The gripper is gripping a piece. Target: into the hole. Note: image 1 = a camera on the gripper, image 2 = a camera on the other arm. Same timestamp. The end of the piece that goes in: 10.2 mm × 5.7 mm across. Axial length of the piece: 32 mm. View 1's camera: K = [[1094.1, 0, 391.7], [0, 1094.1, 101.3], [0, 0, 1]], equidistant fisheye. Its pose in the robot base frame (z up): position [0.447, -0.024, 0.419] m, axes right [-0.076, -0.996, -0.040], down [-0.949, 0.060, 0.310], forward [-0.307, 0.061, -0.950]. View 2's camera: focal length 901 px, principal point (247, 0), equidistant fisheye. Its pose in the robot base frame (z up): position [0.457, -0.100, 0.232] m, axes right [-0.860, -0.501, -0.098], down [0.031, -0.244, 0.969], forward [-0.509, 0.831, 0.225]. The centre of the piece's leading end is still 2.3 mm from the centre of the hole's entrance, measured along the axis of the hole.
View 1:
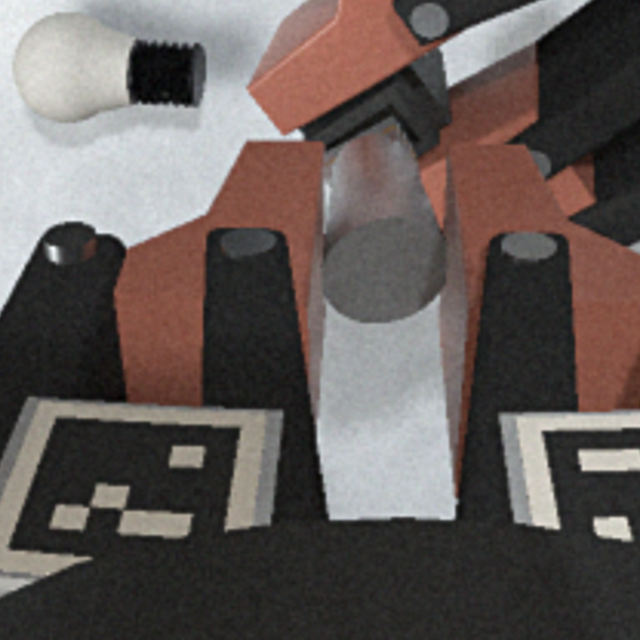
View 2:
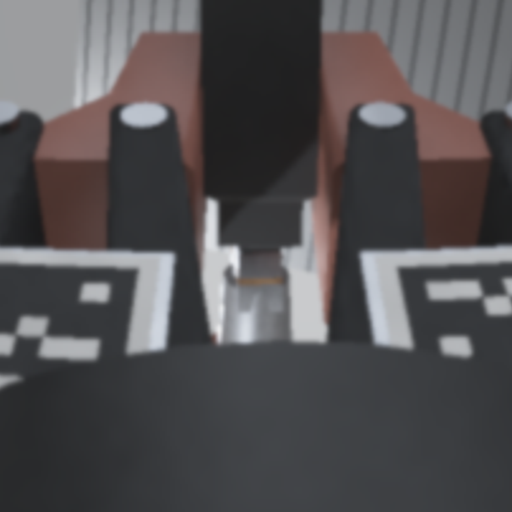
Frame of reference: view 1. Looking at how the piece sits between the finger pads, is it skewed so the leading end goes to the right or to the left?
left
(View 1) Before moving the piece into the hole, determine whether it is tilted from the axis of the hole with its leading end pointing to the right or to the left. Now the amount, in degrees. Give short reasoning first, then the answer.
Leading end at (369, 151)
30 mm back along its center line: (384, 262)
If it were straight, that would be at (367, 274)
The difference has a component of 17.1 px to the right
At about 9.64 px/mm, that's 17.1 / 9.64 = 1.8 mm
Its back end leans asin(1.8 / 30) = 3° that way, so its leading end points to the left
Answer: left, 3 deg
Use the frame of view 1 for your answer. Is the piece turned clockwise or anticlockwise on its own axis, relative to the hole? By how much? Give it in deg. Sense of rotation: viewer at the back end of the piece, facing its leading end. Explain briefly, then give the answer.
Across its leading end, its midline runs from (337, 169) to (402, 132)
Matched to the hole, that would run from (339, 171) to (400, 130)
So it's rolled about 5° clockwise
Answer: clockwise, 5 deg
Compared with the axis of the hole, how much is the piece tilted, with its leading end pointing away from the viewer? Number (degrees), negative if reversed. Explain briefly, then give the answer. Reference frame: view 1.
Leading end at (369, 151)
30 mm back along its center line: (384, 262)
If it were straight, that would be at (367, 274)
The difference has a component of 11.9 px toward the viewer
At about 8.18 px/mm, that's 11.9 / 8.18 = 1.5 mm
Its back end leans asin(1.5 / 30) = 3° that way, so its leading end points away from the viewer
Answer: +3
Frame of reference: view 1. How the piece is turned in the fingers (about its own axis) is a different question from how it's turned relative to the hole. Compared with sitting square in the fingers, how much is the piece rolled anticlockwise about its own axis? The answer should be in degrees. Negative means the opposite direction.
+31
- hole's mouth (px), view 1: (371, 145)
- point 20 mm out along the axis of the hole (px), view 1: (370, 219)
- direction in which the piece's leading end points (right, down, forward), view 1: [-0.07, -0.34, 0.94]
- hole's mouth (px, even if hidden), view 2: (259, 221)
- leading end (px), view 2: (256, 237)
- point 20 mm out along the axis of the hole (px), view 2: (258, 346)
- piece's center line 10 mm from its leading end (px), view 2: (256, 303)
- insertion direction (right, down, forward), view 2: [0.00, -0.97, -0.23]
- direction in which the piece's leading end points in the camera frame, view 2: [0.01, -0.99, -0.16]
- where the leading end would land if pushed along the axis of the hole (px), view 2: (256, 221)
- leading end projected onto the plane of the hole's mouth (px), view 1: (369, 143)
